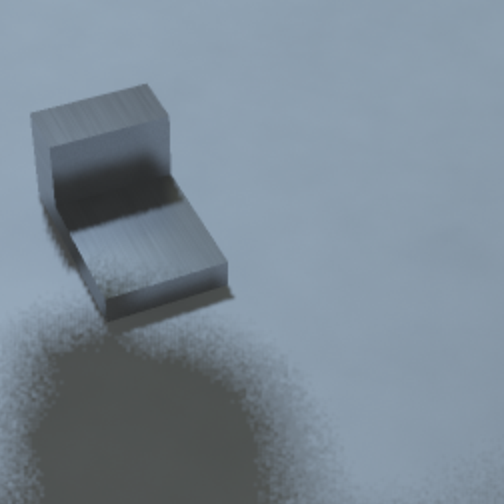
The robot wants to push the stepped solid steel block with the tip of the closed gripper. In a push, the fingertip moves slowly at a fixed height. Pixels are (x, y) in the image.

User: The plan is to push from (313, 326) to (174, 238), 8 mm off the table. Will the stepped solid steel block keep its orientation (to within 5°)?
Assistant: Yes
